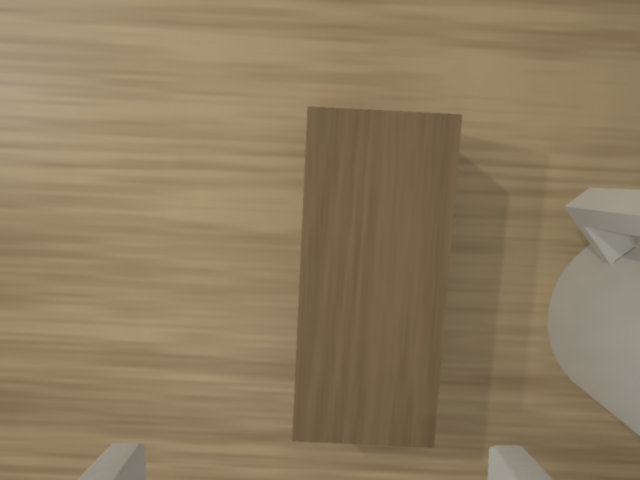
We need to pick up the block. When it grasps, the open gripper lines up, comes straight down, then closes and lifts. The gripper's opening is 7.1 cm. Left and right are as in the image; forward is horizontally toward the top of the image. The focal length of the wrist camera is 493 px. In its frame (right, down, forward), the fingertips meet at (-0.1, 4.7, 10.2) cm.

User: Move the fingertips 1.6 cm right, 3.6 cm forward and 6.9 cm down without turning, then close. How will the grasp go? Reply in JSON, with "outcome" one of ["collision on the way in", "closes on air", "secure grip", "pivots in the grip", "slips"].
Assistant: {"outcome": "closes on air"}

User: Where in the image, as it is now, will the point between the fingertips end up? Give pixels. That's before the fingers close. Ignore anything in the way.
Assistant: (365, 249)
